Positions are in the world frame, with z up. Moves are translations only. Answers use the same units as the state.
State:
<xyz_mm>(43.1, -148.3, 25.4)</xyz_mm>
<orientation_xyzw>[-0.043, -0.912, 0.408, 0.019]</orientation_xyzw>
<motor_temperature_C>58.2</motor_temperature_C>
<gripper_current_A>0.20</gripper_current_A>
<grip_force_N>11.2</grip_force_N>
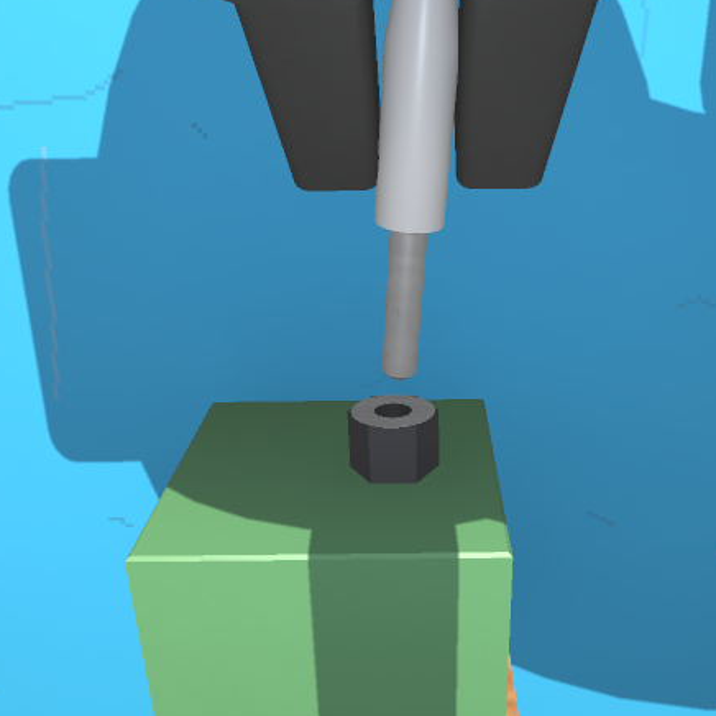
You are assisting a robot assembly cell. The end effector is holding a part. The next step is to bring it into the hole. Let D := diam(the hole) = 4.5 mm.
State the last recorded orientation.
[-0.043, -0.912, 0.408, 0.019]
